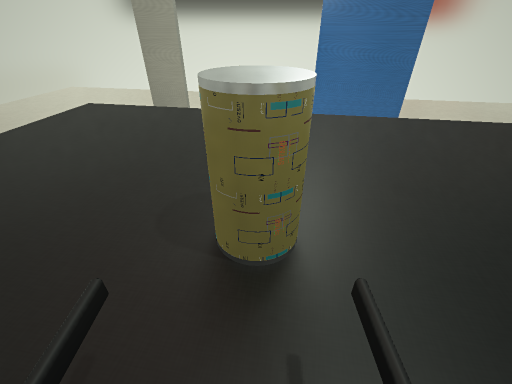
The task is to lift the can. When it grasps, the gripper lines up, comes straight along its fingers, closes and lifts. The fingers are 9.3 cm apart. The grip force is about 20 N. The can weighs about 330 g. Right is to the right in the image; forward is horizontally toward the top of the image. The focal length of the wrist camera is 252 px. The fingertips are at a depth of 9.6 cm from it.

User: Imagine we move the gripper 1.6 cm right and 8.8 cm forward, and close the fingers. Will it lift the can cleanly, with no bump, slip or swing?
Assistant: Yes.
